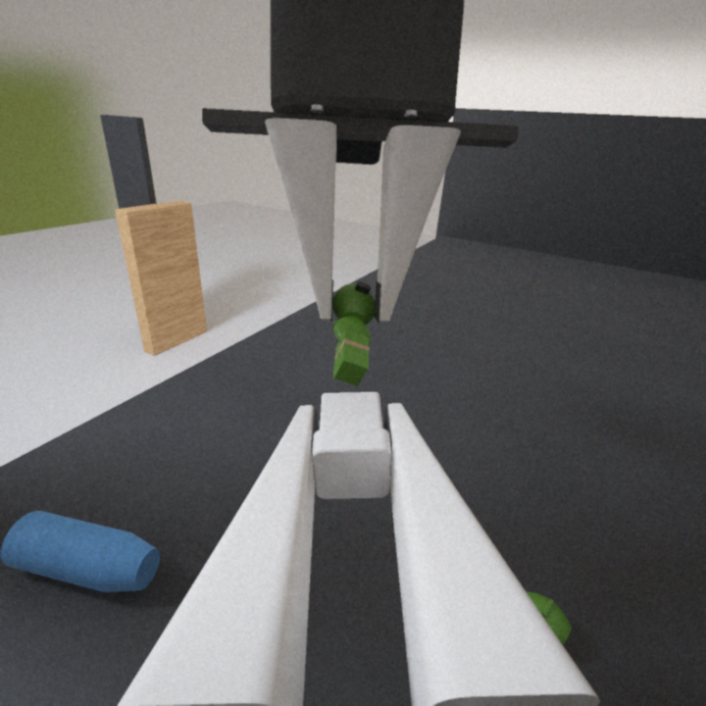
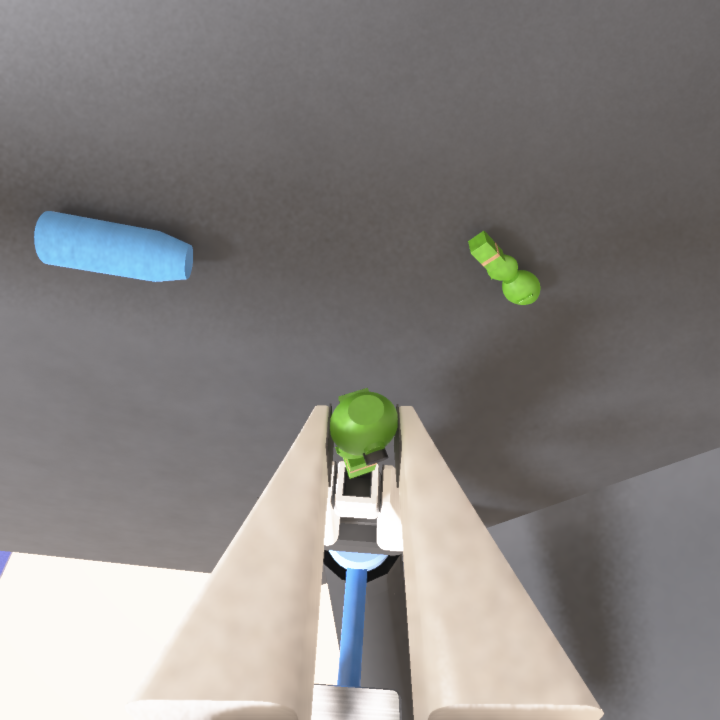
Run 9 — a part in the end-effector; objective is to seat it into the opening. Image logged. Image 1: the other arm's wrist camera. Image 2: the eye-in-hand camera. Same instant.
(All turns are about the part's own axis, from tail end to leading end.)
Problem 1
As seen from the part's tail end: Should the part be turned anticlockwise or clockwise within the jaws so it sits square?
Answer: clockwise
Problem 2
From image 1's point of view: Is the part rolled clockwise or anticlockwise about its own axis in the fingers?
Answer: clockwise
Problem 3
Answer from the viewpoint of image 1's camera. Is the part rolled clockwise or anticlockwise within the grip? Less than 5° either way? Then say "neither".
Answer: clockwise
